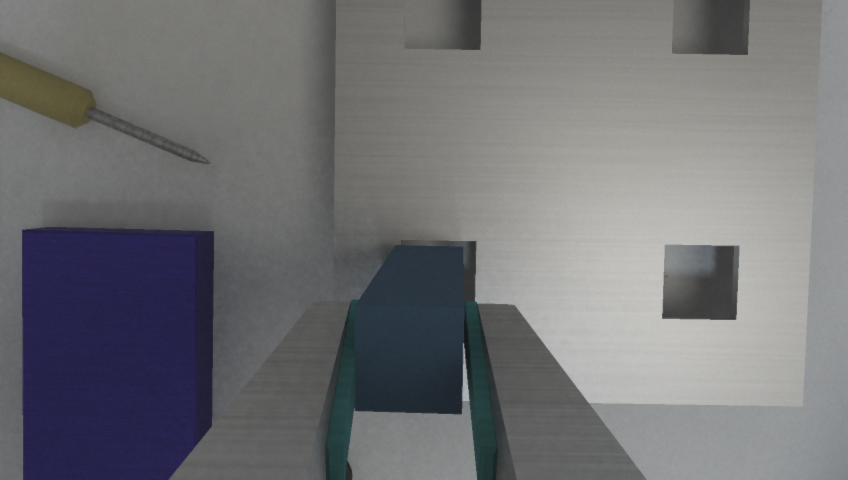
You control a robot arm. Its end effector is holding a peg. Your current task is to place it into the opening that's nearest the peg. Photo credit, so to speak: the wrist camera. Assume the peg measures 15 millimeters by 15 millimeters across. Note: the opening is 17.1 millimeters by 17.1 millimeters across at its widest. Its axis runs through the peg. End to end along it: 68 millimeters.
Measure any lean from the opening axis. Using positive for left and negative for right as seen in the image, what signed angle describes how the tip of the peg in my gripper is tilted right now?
-3°
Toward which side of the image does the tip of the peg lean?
Right
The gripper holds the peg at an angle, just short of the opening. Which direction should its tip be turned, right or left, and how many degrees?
Left, 3 degrees
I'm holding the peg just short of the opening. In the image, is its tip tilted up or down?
Up
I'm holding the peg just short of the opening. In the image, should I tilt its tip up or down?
Down
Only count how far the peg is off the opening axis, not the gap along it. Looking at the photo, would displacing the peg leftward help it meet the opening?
No
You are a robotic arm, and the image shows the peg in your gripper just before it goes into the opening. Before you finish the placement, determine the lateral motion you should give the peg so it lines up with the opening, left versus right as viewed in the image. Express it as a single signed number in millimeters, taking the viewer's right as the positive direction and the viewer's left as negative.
+2.2 mm
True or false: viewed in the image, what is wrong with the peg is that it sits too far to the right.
False
